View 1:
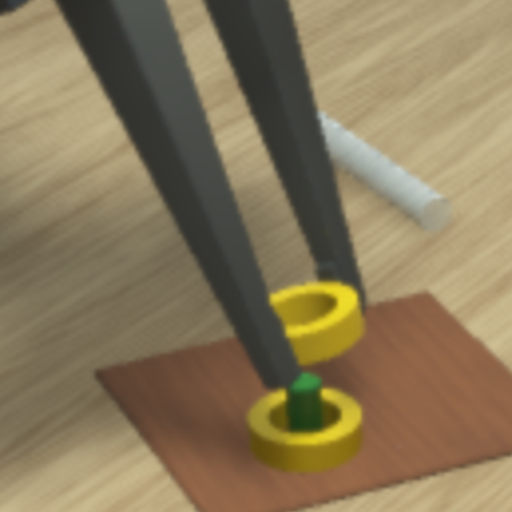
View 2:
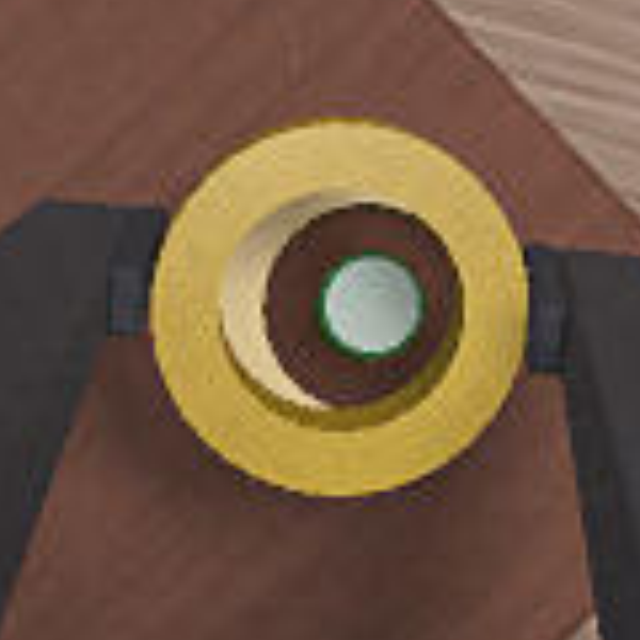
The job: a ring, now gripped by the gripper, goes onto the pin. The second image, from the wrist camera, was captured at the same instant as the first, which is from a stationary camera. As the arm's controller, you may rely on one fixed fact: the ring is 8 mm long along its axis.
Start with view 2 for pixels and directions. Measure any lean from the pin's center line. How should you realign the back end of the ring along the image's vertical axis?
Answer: Tilt it up

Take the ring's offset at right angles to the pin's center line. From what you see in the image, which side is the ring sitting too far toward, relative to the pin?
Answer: The left

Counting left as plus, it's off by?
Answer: 3.1 mm

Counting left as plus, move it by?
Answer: -3.1 mm
